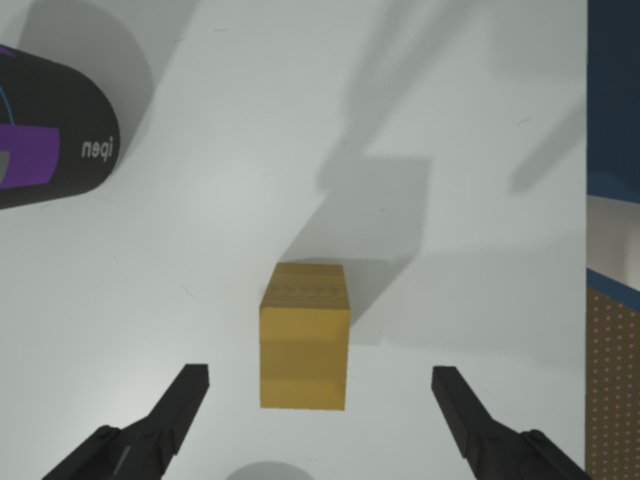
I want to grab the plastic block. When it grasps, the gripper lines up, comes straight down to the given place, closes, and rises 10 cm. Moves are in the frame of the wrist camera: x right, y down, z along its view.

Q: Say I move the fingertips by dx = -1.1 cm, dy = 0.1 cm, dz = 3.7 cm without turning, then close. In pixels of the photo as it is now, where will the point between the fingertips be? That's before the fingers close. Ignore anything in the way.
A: (299, 351)

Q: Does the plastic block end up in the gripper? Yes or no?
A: Yes
